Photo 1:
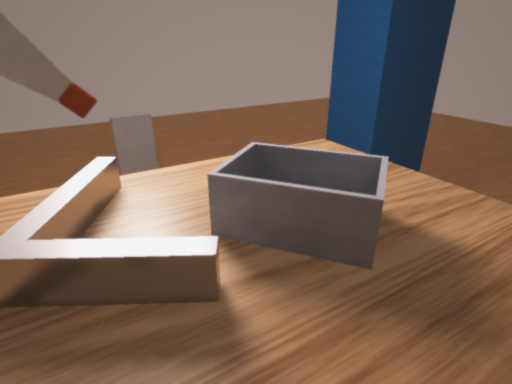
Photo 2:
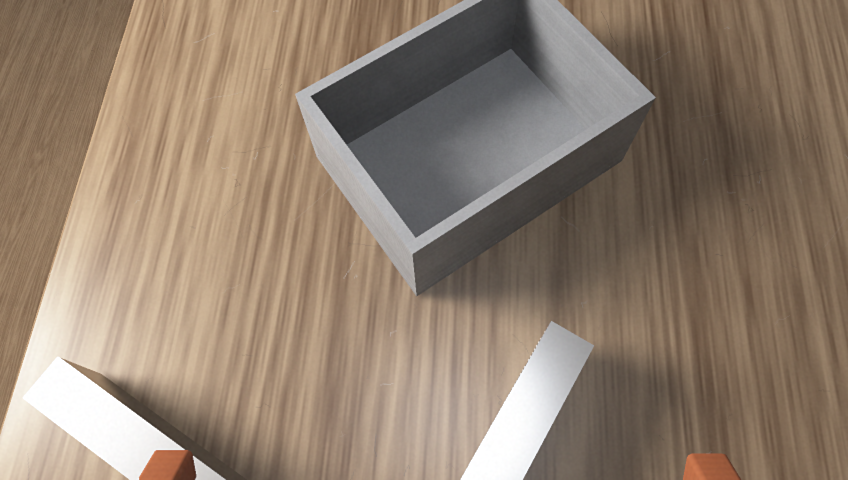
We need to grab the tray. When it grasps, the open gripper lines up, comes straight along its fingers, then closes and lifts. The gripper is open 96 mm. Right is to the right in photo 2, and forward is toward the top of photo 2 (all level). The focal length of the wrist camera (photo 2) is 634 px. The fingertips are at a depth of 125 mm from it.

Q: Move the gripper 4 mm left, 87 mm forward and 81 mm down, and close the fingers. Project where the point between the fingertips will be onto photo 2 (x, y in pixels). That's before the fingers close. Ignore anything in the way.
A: [424, 228]

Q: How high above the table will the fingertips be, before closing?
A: 20 mm

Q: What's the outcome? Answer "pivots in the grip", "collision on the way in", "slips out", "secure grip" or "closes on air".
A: slips out

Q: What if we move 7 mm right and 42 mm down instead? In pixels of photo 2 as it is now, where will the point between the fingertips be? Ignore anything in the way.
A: [465, 475]

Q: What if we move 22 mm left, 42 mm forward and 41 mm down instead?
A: [357, 316]

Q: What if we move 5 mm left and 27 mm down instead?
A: [418, 471]

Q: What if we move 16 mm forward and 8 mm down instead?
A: [437, 389]

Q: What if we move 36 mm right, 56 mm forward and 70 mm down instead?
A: [545, 298]

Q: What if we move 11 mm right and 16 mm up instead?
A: [503, 459]
